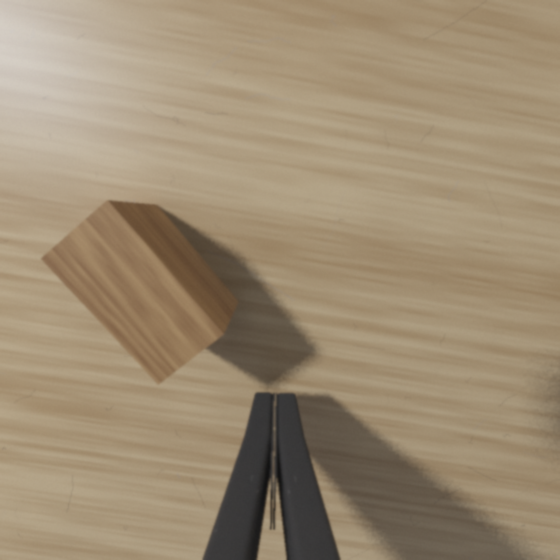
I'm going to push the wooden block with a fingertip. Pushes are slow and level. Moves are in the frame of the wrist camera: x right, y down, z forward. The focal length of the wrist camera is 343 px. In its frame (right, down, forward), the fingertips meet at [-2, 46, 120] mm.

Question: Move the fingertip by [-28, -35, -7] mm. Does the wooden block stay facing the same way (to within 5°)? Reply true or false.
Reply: true
